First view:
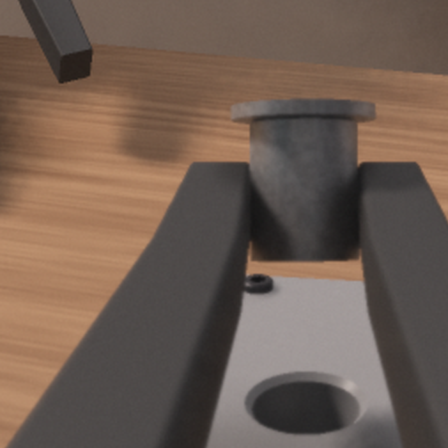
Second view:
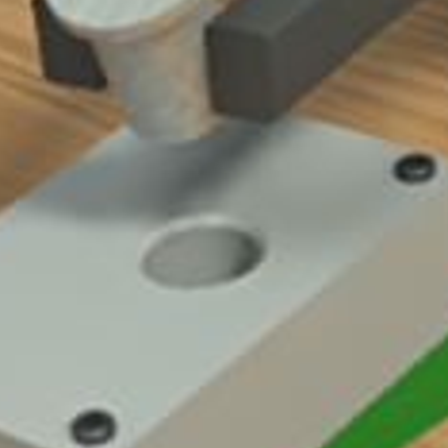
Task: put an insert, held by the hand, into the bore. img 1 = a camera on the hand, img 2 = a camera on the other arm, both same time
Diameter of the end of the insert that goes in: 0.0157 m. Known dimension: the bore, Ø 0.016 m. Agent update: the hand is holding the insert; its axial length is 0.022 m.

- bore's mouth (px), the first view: (306, 401)
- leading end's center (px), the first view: (305, 260)
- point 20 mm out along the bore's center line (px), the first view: (306, 274)
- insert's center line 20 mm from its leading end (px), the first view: (303, 120)
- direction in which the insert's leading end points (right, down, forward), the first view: [0.01, 0.99, -0.15]
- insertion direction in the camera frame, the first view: [0.00, 0.98, 0.21]
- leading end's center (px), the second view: (181, 93)
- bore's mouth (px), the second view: (200, 250)
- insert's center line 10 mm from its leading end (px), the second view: (158, 33)
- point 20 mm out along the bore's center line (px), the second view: (183, 108)
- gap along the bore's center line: 22.1 mm
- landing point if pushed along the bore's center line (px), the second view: (201, 251)
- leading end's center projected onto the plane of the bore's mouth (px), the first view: (305, 401)
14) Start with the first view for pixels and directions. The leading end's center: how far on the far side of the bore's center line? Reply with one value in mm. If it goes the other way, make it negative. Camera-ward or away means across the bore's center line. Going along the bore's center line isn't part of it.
0.1
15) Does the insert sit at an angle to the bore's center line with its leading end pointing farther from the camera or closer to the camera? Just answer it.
closer
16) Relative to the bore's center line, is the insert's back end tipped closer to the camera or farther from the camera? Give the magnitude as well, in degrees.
farther, 21°
